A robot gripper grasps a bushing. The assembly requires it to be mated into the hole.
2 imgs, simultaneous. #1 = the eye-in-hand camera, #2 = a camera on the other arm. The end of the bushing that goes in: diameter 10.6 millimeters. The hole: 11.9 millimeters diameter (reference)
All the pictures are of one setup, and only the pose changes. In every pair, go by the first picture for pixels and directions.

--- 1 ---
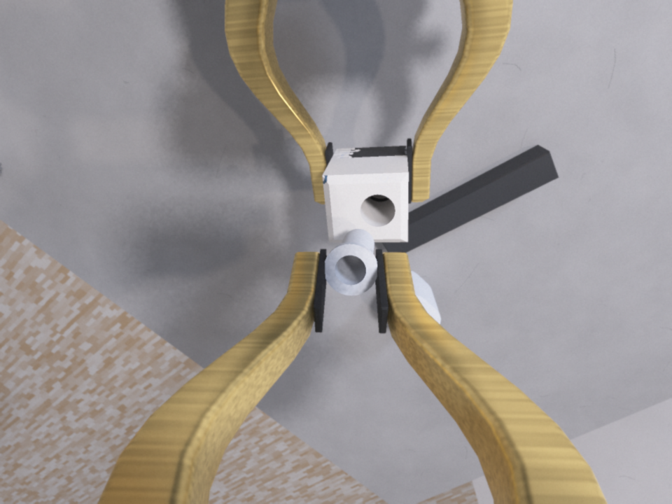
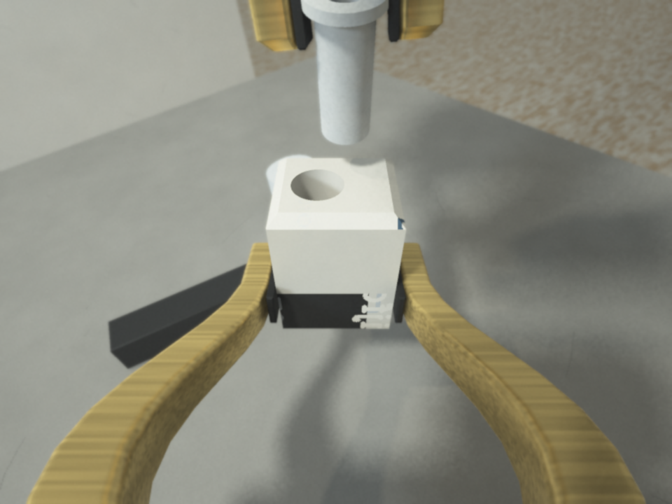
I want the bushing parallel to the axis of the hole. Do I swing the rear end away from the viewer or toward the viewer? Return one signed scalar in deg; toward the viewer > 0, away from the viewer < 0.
-13.6
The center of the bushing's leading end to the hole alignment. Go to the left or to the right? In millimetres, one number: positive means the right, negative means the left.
4.7
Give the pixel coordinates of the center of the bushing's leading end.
(358, 244)
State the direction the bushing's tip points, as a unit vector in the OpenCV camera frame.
[0.13, -0.27, 0.95]

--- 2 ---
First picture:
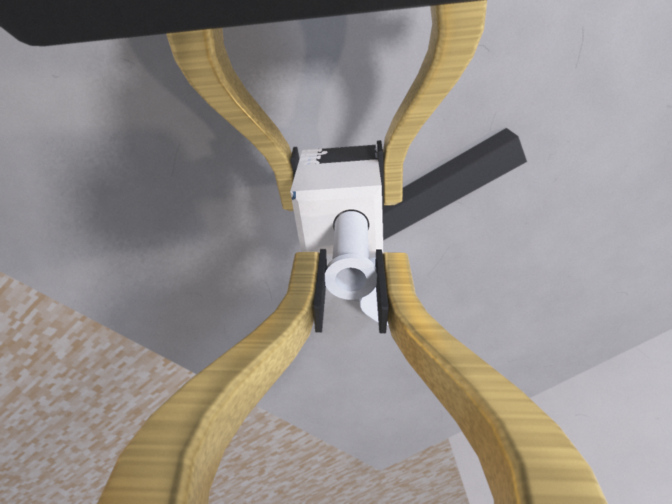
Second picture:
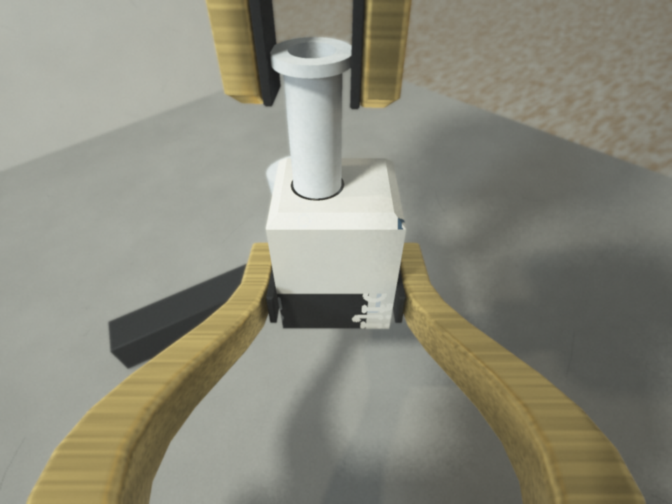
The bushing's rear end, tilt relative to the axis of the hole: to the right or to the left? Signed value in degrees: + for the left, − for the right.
0.0
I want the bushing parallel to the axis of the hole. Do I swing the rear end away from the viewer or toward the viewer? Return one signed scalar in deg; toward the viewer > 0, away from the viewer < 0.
0.0
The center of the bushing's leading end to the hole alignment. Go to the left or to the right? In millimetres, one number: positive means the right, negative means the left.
0.0
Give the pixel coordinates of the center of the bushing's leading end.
(351, 225)
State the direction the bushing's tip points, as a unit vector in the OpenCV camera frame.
[0.04, -0.58, 0.81]

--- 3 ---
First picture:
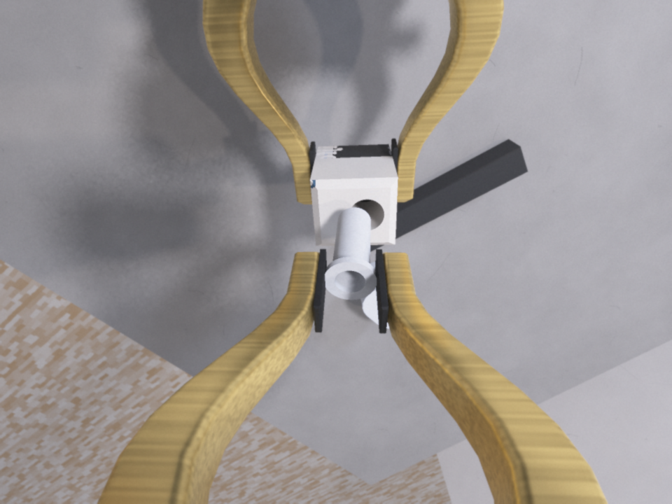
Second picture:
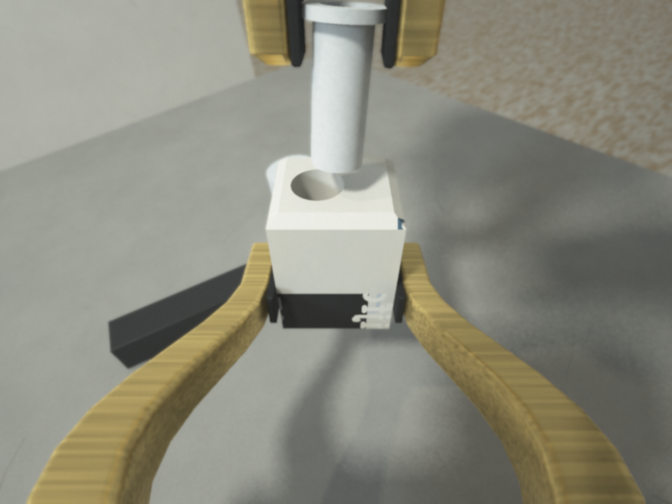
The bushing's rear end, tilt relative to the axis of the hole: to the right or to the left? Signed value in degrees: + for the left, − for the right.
3.0
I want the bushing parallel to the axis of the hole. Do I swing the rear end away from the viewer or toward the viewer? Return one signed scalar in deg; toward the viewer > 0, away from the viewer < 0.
7.9
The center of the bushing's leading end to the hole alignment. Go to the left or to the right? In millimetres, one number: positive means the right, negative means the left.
4.2
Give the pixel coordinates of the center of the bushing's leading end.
(354, 221)
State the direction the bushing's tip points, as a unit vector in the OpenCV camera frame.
[0.08, -0.65, 0.76]

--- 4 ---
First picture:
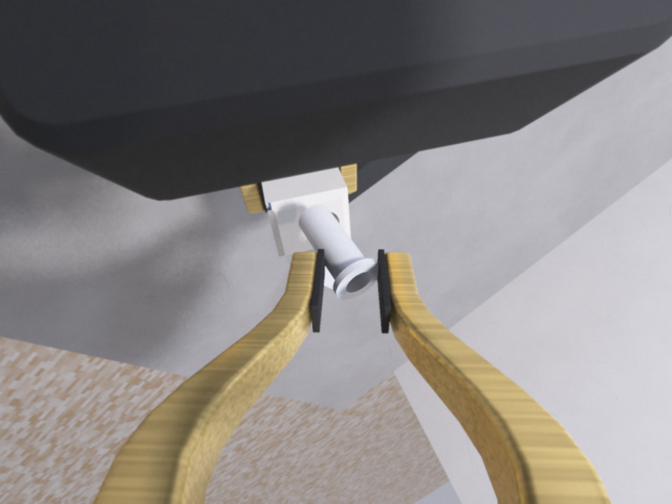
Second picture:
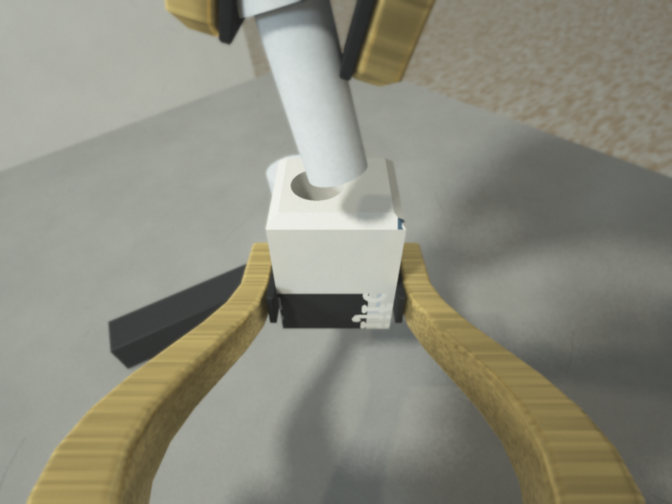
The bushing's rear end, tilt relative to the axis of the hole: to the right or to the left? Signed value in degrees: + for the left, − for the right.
-13.4
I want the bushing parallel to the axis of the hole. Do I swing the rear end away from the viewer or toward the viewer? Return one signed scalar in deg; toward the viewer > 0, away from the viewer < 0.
11.0
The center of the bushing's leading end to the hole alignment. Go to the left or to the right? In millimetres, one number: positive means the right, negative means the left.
2.4
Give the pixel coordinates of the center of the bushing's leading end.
(313, 217)
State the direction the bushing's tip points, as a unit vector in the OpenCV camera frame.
[-0.48, -0.69, 0.54]
